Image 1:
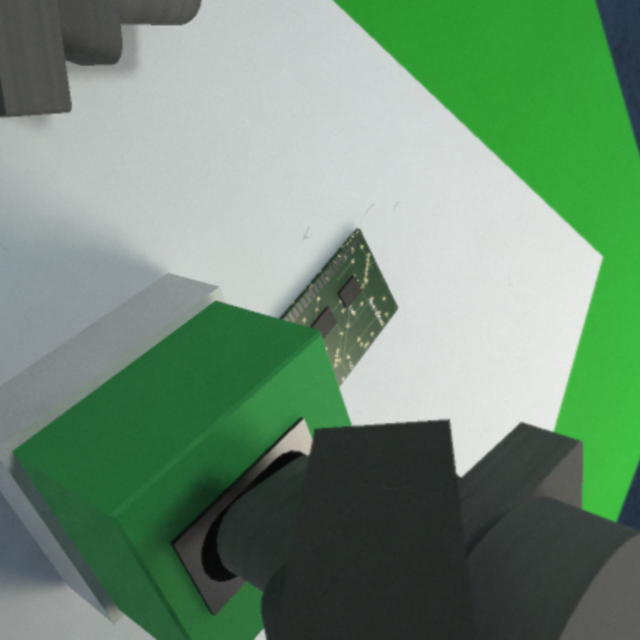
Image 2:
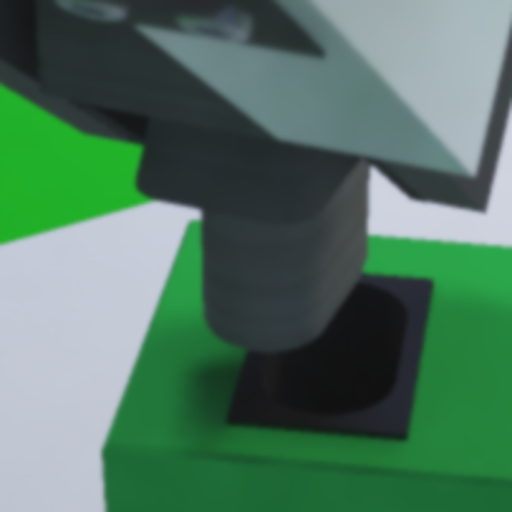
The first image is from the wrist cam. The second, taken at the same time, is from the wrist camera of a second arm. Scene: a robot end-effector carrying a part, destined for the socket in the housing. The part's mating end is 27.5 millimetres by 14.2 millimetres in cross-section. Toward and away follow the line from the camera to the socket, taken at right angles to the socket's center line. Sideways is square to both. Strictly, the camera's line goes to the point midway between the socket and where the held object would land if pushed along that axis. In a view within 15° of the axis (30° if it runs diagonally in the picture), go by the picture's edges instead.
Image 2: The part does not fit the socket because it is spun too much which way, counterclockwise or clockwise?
clockwise

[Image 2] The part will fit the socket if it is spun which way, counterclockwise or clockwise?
counterclockwise

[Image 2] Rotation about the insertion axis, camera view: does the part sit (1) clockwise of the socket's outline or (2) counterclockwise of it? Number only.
1

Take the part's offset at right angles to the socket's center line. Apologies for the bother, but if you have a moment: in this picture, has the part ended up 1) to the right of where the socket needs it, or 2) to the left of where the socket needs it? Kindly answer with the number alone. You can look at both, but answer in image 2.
2

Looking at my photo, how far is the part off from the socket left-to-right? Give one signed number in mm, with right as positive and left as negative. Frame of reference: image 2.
-5.8 mm
